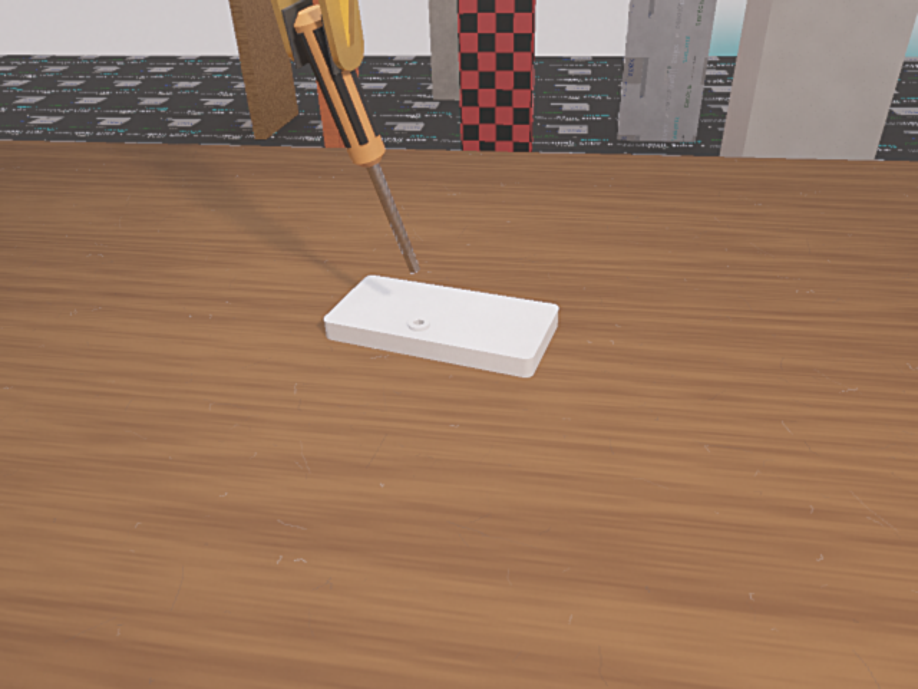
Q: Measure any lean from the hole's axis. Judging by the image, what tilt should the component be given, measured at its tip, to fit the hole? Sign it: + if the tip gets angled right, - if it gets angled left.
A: -15.6°
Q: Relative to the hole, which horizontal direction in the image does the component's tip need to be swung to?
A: Left
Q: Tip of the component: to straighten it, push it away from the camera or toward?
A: Toward
